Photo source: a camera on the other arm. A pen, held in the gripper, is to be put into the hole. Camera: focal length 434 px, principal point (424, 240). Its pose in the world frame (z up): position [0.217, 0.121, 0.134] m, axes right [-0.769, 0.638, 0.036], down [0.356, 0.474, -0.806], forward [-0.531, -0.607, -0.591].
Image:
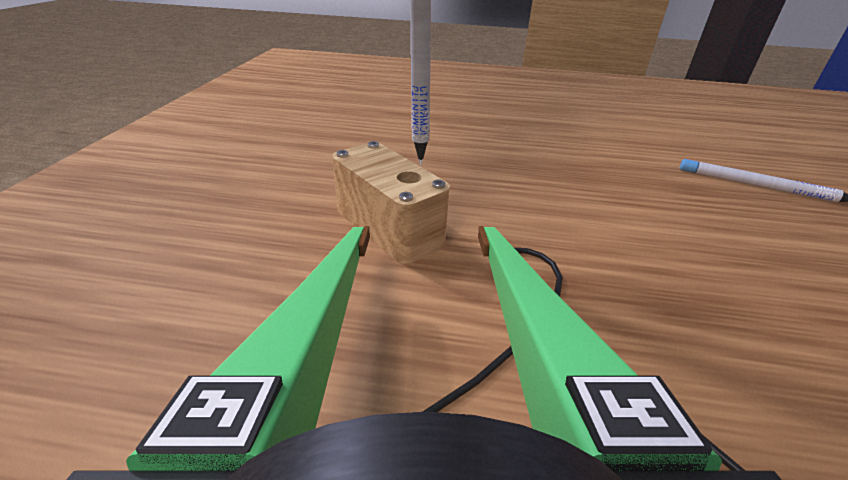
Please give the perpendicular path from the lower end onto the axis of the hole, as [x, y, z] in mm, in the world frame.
[2.2, -5.9, 0.0]
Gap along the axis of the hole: 8.4 mm

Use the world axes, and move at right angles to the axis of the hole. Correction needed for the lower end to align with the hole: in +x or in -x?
+x

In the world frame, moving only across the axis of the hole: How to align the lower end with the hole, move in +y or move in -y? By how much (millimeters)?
5.9 mm -y
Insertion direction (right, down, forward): [-0.04, 0.81, 0.59]
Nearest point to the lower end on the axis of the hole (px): (409, 161)

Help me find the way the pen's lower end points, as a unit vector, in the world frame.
[0.01, 0.06, -1.00]
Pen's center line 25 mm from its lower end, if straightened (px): (422, 112)
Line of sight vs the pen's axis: 66°

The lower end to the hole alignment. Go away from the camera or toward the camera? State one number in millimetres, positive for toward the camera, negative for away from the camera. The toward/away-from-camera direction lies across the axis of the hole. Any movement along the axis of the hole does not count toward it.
-3.2

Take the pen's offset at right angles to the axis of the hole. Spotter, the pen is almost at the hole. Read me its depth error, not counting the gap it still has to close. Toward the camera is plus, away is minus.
+3.2 mm
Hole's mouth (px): (409, 177)
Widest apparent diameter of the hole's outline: 25 px
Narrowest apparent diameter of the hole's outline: 12 px
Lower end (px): (420, 164)

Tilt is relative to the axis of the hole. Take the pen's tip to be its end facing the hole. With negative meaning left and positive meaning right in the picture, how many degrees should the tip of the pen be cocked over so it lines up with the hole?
-2°

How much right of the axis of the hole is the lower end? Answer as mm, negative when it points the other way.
5.4

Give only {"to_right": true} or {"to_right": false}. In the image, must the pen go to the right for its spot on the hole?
{"to_right": false}
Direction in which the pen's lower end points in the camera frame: [0.00, 0.83, 0.55]
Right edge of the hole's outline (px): (421, 177)

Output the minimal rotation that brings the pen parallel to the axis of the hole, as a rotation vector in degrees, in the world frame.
[-3, 0, 0]
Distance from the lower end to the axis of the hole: 6.3 mm
